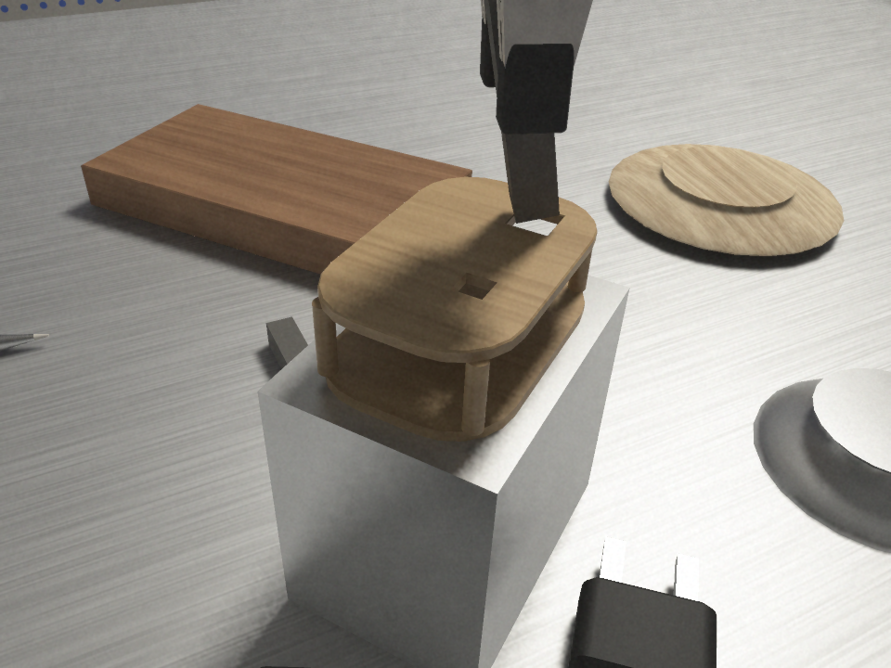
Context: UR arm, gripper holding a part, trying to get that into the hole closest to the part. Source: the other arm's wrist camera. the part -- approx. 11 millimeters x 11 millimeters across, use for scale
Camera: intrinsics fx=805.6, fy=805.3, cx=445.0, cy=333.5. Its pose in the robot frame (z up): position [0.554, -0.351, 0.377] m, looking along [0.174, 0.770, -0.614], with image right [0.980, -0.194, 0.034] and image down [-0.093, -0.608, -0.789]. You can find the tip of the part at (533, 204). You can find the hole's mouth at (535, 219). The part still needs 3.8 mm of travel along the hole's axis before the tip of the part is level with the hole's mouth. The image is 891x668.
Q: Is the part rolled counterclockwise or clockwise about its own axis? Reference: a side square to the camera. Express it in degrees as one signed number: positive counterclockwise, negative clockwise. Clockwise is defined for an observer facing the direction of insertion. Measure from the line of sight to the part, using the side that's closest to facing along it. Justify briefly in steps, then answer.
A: Across its lower end, its midline runs from (512, 208) to (555, 200)
Square to the camera, that would run from (512, 207) to (555, 202)
So it's rolled about 6° counterclockwise
Answer: +6
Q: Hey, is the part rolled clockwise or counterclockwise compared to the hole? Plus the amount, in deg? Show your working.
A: Across its lower end, its midline runs from (512, 208) to (555, 200)
Matched to the hole, that would run from (514, 199) to (554, 209)
So it's rolled about 34° counterclockwise
Answer: 34° counterclockwise
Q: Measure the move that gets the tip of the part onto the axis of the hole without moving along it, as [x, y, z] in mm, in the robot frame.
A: [0.5, -1.0, 0.0]
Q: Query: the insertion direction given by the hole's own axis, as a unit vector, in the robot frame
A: [0.00, 0.00, -1.00]
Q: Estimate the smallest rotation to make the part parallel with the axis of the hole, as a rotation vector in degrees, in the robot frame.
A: [-12, 14, 0]
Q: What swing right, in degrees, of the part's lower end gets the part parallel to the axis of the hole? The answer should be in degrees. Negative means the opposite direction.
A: -9
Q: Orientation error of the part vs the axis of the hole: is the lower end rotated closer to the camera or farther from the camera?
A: farther
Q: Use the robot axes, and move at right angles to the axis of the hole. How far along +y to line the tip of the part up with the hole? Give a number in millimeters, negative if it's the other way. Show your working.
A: Move right ≈ 0.8 mm, along [0.94, -0.33, 0.00]
Move farther from the camera ≈ -0.8 mm, along [0.33, 0.94, 0.00]
y: 0.8 × -0.33 + -0.8 × 0.94 = -1.0 mm
Answer: -1.0
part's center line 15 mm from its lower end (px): (529, 159)
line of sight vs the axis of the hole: 61°
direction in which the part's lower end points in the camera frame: [0.16, 0.60, 0.78]
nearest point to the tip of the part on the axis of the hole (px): (537, 206)
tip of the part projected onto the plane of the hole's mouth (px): (532, 217)
